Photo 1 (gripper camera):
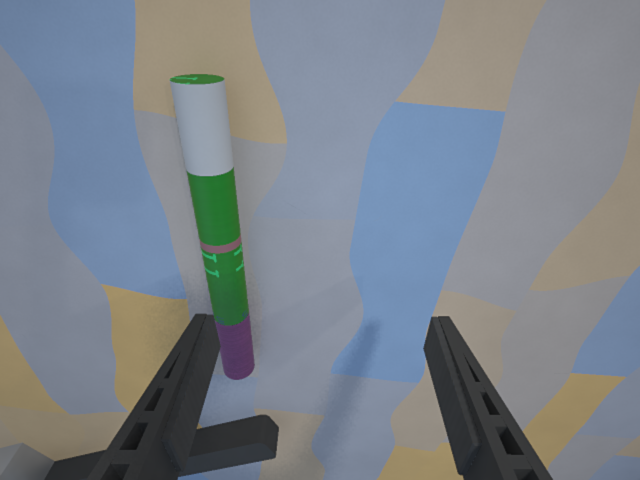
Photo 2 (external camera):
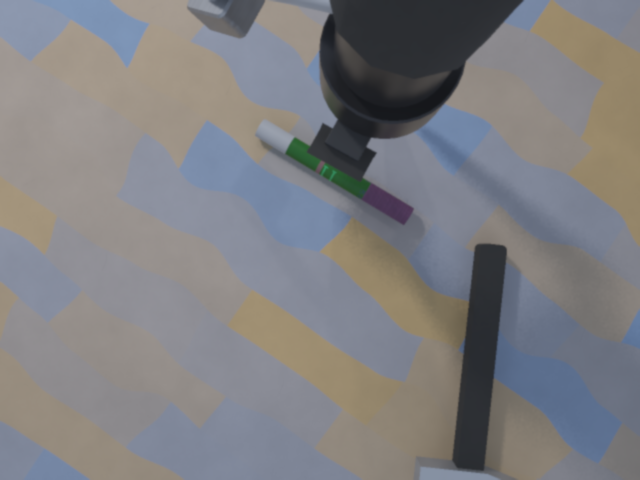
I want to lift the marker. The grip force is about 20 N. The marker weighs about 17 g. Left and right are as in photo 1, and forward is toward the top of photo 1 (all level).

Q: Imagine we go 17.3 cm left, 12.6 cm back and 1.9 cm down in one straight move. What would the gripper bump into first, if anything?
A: Nothing
